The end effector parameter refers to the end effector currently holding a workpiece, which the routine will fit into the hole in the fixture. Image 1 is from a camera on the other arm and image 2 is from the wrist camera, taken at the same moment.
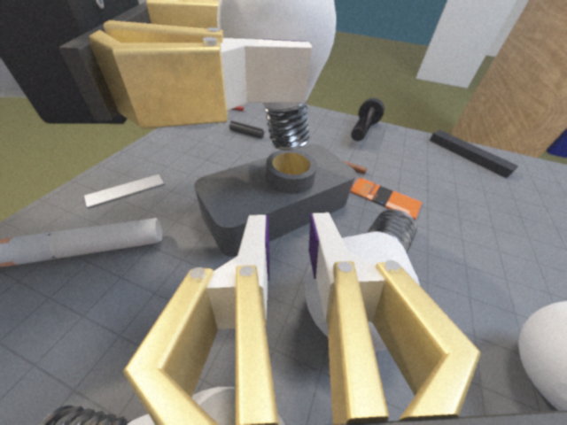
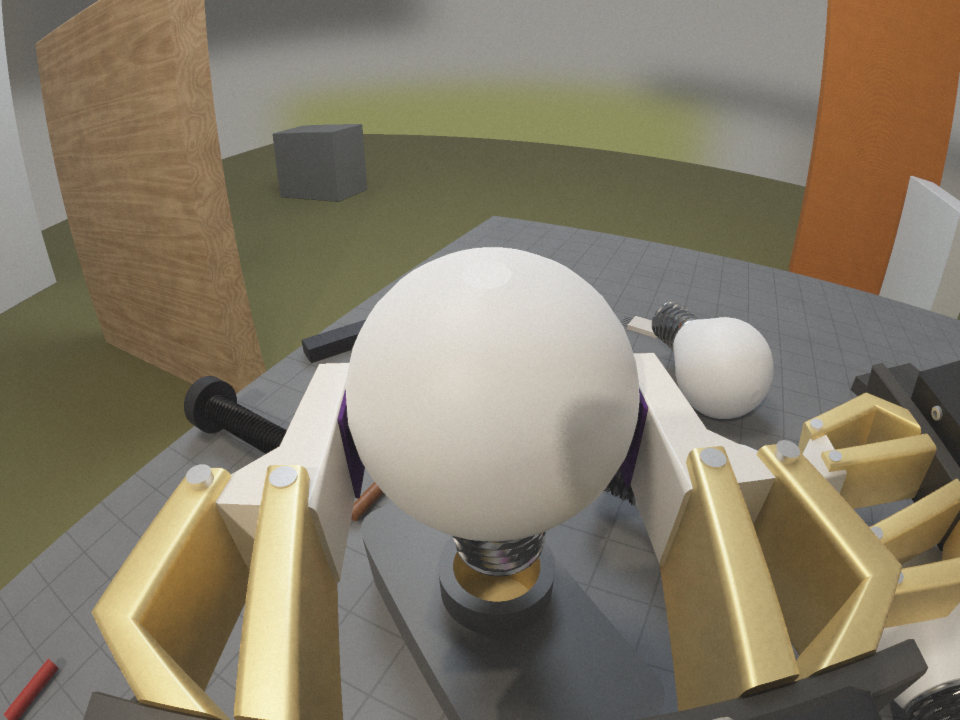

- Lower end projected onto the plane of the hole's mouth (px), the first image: (287, 163)
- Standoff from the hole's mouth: 17.5 mm
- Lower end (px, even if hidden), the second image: (499, 537)
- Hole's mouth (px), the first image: (291, 163)
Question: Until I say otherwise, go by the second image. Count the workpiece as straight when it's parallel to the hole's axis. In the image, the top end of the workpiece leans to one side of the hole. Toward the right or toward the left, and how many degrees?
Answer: Toward the left, 2°
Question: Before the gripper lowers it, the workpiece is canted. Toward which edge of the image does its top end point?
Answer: Left
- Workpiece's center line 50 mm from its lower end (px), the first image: (279, 51)
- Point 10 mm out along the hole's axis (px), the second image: (497, 545)
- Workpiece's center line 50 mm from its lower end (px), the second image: (494, 423)
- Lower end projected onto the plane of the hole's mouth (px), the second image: (498, 572)
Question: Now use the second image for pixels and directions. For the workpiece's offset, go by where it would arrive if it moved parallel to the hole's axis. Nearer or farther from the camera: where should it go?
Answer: farther
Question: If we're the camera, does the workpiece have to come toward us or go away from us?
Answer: away from us
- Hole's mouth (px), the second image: (496, 564)
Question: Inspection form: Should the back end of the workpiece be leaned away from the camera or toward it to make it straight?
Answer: The back end should be leaned 11° away from the camera.
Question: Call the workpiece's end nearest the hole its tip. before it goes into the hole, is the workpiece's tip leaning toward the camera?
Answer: no
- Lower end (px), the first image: (289, 140)
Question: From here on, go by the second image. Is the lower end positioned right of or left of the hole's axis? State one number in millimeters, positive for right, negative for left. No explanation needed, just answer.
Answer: 0.5
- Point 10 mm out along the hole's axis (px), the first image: (292, 150)
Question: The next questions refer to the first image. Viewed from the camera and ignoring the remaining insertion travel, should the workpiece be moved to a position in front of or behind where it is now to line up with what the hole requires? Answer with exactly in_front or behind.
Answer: behind
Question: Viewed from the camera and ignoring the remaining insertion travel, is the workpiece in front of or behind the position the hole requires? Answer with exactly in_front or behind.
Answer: in_front
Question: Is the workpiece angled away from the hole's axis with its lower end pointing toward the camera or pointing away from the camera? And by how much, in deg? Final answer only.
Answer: Toward, 1°
